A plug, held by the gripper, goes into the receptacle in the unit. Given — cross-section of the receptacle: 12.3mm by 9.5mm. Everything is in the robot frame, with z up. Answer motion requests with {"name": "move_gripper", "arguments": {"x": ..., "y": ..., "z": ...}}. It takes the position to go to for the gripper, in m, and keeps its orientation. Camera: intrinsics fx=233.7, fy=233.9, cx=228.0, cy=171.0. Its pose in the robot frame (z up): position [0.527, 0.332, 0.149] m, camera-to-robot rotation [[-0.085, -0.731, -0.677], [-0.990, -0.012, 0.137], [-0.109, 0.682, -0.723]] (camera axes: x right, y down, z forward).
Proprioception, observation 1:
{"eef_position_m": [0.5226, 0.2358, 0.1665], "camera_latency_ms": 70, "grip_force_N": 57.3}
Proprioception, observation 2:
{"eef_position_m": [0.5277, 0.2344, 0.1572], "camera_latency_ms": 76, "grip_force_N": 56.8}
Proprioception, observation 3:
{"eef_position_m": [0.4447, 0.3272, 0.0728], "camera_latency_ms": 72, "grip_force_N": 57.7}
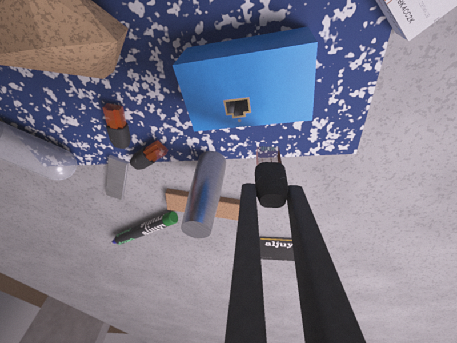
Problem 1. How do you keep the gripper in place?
{"name": "move_gripper", "arguments": {"x": 0.4447, "y": 0.3272, "z": 0.0728}}

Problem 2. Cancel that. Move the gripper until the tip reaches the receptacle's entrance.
{"name": "move_gripper", "arguments": {"x": 0.4624, "y": 0.3440, "z": 0.0554}}
